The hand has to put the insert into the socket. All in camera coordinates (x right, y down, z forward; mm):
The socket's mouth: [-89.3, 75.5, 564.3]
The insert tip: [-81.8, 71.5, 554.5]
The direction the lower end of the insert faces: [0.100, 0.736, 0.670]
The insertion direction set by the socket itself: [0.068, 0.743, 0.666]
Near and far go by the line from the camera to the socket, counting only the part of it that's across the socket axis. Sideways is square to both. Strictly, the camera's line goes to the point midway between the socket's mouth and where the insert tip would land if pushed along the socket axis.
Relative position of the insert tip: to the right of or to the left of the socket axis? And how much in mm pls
right, 6.4 mm
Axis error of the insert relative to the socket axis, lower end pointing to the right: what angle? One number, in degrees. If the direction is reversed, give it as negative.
2
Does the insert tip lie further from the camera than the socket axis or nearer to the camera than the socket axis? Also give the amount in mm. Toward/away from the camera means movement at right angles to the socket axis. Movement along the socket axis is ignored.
nearer, 6.9 mm
